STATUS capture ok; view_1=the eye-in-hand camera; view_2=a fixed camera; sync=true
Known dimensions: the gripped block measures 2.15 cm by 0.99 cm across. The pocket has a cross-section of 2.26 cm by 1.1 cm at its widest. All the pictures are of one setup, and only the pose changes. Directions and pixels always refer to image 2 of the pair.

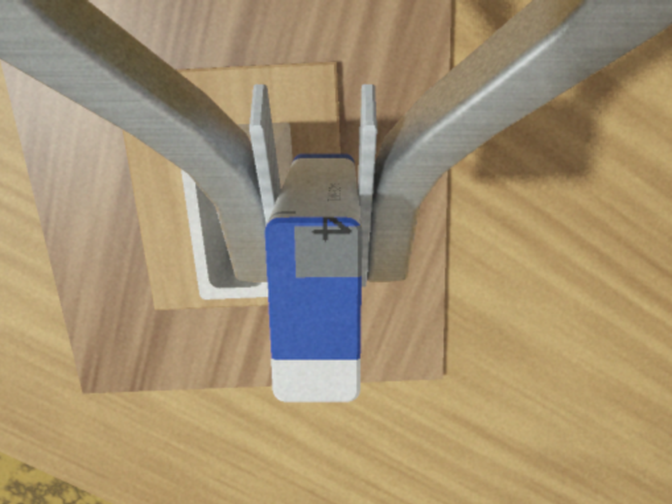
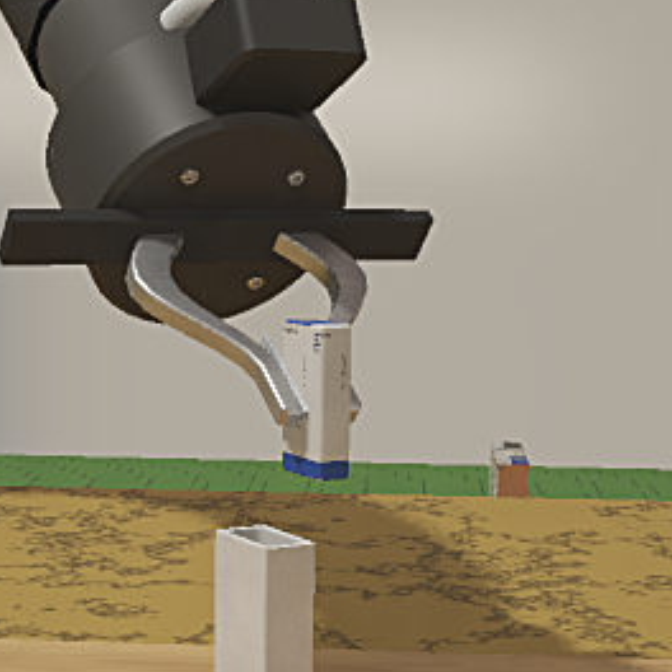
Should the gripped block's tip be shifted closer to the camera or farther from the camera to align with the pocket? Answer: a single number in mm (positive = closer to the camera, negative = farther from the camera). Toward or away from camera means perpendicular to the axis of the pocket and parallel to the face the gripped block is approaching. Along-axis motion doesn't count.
15
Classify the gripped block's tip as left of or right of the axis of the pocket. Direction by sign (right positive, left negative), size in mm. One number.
13
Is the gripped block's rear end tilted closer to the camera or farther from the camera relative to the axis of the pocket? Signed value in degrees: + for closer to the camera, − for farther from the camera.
0
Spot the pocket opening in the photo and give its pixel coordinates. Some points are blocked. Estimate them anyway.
(264, 536)

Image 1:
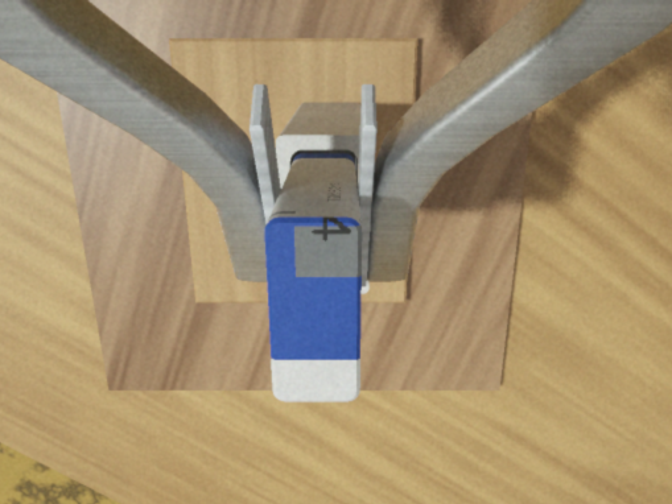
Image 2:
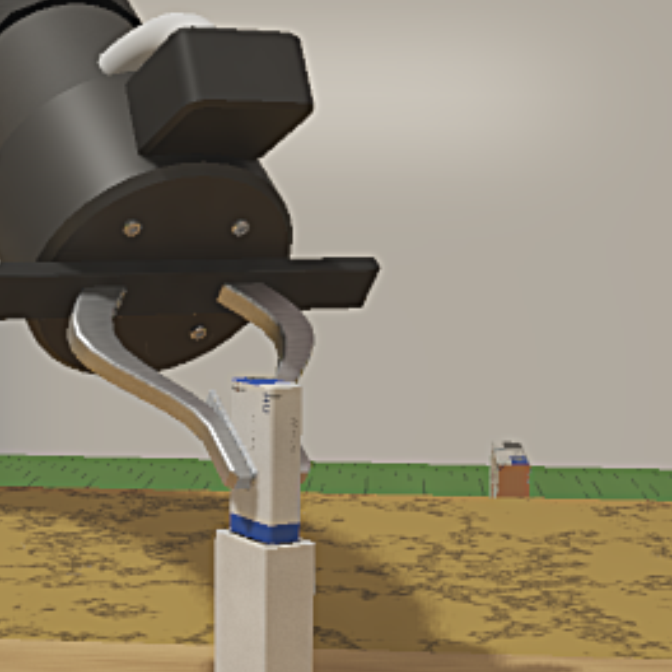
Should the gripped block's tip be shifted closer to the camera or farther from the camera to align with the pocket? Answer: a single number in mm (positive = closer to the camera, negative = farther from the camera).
0
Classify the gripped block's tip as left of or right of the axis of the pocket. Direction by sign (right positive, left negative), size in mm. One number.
0
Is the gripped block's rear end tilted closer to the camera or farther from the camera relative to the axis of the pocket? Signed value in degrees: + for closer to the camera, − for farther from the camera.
0
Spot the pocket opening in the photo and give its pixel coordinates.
(264, 536)

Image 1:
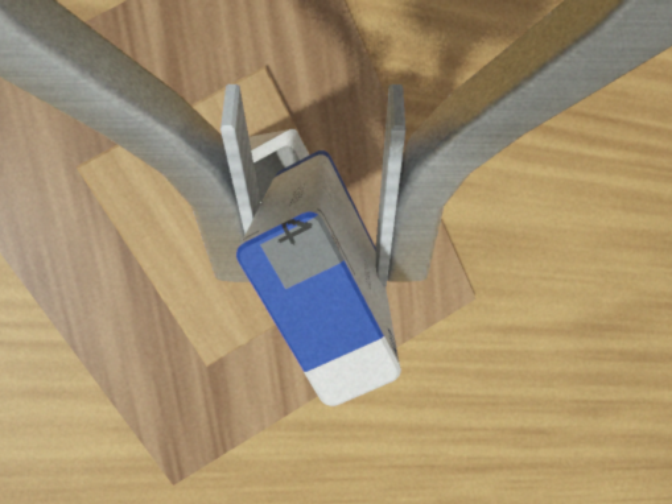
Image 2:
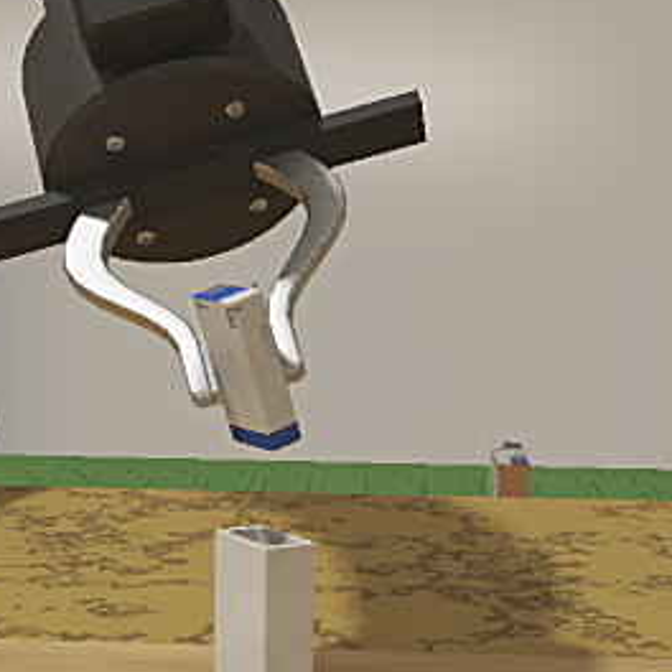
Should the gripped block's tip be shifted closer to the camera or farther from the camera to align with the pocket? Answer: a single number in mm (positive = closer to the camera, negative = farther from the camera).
0
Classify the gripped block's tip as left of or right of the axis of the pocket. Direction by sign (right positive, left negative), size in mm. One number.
0
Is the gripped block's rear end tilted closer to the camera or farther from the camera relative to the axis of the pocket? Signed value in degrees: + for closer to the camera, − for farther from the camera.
10
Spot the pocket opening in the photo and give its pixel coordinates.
(264, 536)

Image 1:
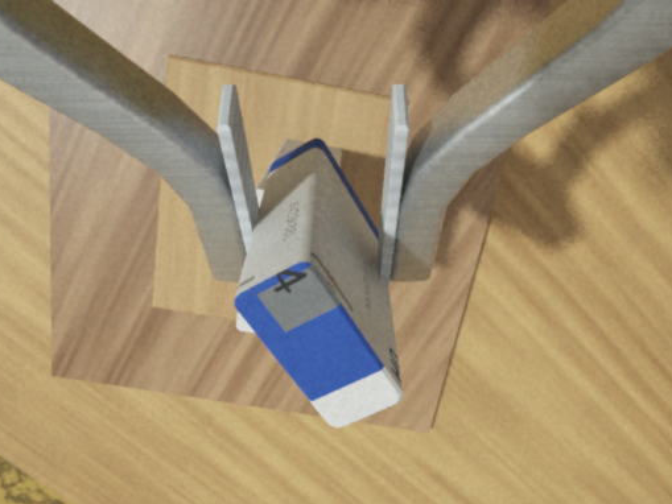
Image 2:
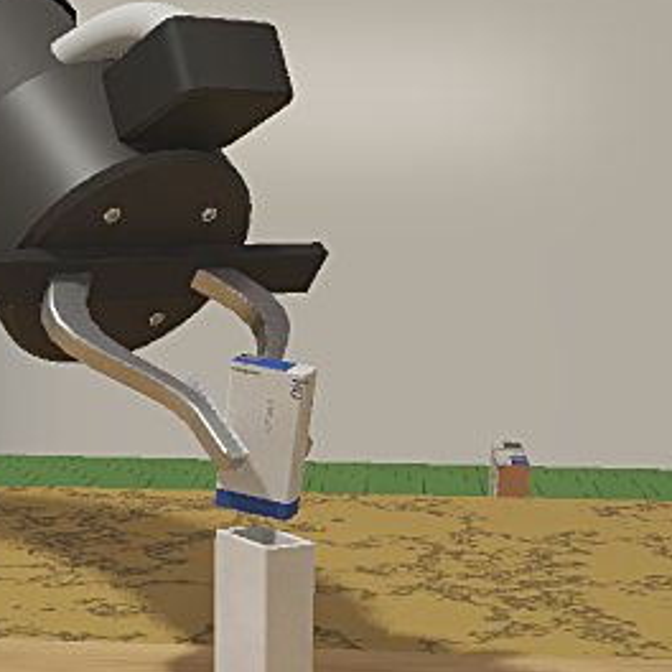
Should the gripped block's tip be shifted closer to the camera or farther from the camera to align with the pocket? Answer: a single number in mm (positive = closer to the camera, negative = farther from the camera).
15
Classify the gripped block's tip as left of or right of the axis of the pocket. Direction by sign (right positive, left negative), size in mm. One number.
-2
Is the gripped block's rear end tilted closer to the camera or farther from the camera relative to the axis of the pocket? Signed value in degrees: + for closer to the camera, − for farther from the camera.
7
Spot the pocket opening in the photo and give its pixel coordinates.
(264, 536)
